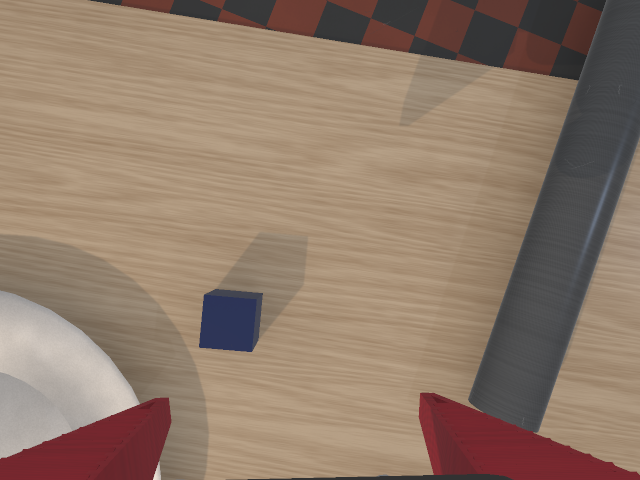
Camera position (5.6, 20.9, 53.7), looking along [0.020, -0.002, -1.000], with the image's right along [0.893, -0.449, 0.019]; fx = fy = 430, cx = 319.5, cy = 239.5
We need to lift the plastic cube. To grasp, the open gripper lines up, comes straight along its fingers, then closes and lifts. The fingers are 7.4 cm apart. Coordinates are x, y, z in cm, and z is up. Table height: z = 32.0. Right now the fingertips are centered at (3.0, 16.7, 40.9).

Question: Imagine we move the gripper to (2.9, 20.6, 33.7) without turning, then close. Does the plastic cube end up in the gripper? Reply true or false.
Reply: false

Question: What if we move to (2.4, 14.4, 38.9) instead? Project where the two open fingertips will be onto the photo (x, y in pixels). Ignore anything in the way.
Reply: (203, 455) and (418, 450)

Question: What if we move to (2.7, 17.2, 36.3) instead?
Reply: (196, 357) and (380, 354)

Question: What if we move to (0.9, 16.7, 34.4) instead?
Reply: (175, 375) and (341, 372)

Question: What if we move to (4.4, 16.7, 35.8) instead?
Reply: (241, 346) and (418, 343)
